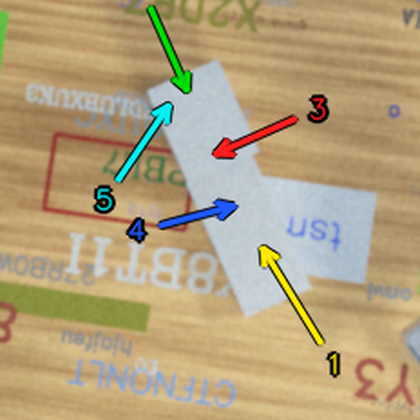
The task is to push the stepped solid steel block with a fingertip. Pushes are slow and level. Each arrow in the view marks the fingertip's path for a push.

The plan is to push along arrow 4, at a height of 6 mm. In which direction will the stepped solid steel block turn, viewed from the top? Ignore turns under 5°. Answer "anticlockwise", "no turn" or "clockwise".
anticlockwise
